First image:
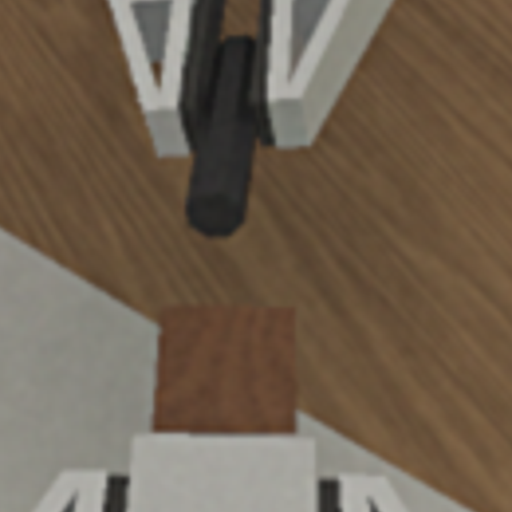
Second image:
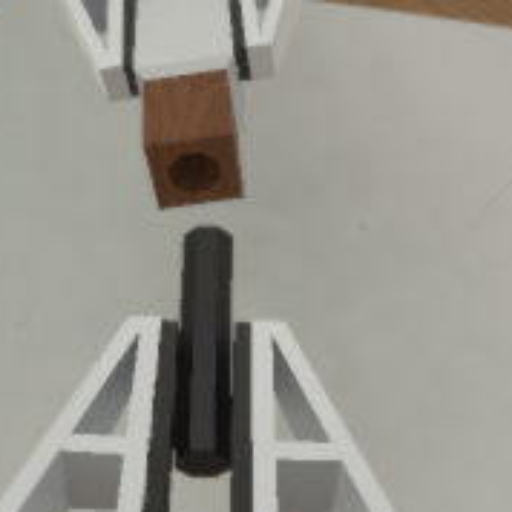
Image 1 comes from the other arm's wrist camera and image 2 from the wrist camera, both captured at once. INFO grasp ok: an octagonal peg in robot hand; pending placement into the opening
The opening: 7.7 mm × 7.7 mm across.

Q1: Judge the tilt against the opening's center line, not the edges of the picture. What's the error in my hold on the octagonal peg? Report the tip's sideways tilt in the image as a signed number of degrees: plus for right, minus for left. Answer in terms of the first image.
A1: -4.3°
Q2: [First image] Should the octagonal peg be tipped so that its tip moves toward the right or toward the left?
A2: Its tip should move toward the right.
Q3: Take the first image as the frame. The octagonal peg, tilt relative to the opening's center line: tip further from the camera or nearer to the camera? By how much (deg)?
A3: 4.1 degrees nearer
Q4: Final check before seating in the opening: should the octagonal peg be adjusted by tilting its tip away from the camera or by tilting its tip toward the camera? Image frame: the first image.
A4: It should be adjusted by tilting its tip 4.1° away from the camera.
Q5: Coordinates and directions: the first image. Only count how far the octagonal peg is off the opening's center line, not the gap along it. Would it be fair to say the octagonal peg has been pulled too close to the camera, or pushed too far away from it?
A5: pulled
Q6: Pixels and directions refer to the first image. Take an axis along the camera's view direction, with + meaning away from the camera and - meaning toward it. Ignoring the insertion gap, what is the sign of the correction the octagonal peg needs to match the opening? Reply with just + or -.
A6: +
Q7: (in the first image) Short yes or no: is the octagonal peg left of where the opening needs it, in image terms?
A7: Yes
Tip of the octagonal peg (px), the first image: [214, 216]
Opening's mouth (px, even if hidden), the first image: [228, 348]
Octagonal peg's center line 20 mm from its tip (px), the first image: [230, 117]
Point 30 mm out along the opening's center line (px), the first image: [233, 164]
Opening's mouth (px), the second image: [194, 173]
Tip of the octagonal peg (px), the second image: [208, 240]
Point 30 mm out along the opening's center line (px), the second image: [200, 319]
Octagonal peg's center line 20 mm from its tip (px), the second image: [205, 360]
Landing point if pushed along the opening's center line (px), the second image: [203, 159]
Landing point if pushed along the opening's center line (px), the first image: [209, 332]
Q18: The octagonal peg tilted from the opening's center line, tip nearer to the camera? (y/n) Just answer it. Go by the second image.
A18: Yes
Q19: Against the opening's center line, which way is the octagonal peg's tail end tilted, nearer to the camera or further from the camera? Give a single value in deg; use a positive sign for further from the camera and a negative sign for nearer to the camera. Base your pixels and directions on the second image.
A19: 4.8
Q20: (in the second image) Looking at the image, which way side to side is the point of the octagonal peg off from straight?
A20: Right
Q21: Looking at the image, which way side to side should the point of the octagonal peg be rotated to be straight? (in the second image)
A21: Left
